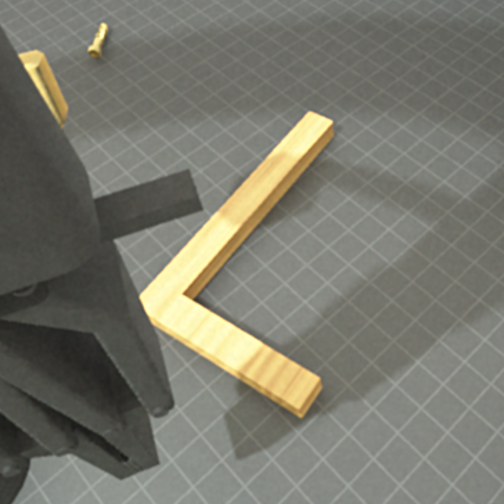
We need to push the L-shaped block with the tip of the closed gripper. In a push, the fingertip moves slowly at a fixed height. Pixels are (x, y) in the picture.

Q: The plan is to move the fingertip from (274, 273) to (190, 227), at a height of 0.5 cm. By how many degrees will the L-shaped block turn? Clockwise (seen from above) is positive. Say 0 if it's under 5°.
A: 0
